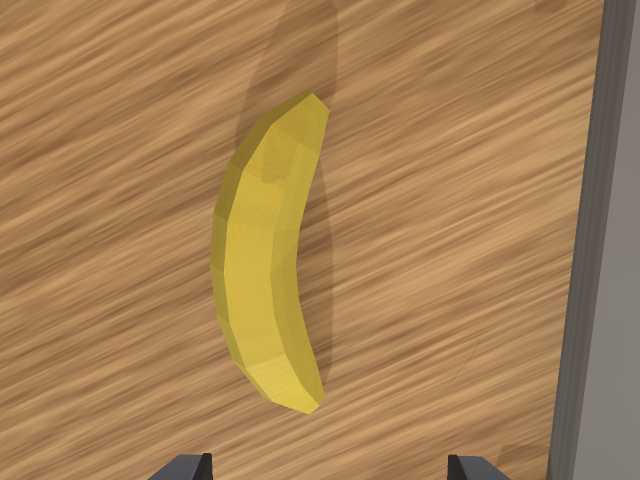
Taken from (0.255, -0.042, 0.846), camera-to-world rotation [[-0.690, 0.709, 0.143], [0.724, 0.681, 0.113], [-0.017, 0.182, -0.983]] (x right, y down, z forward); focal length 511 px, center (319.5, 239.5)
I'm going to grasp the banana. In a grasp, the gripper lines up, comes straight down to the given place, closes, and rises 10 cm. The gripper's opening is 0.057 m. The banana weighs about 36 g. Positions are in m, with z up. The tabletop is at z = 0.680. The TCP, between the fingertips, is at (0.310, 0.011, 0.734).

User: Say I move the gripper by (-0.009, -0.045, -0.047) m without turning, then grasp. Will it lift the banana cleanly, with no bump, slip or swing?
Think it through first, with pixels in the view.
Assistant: Open fingertips: (158, 268) and (335, 268)
Their height above the table: 0.007 m
Way in: clear.
The fingers overlap it by 0.016 m from their tips.
Width at the pads: 0.026 m
Once gripped, the pads press on it head-on.
Weight: about 36 g
Center of mass: (267, 264), 0.004 m horizontally from the middle of where it's gripped
The pads can hold that.
Answer: Yes.
